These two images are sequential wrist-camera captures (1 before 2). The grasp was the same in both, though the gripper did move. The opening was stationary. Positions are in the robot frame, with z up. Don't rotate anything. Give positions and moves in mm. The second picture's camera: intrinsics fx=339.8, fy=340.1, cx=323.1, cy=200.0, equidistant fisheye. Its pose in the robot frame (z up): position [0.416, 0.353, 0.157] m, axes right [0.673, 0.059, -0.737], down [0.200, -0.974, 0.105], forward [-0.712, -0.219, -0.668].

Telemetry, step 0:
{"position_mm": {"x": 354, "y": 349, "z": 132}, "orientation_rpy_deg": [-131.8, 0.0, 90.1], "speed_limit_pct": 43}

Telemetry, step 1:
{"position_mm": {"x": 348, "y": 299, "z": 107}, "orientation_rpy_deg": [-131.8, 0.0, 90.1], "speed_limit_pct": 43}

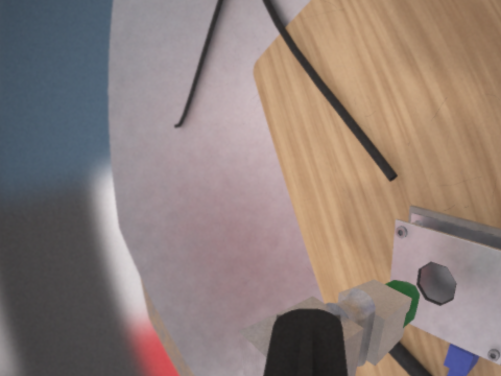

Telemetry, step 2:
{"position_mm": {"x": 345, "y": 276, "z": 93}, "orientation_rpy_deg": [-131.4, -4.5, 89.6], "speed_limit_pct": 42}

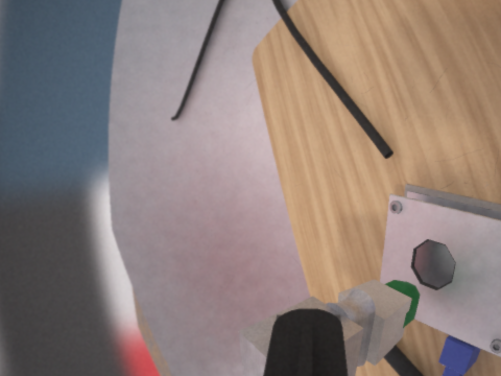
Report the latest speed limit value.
42%

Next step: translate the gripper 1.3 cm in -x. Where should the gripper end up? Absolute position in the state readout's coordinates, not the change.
{"x": 332, "y": 276, "z": 93}

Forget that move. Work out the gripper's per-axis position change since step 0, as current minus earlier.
{"x": -9, "y": -73, "z": -39}
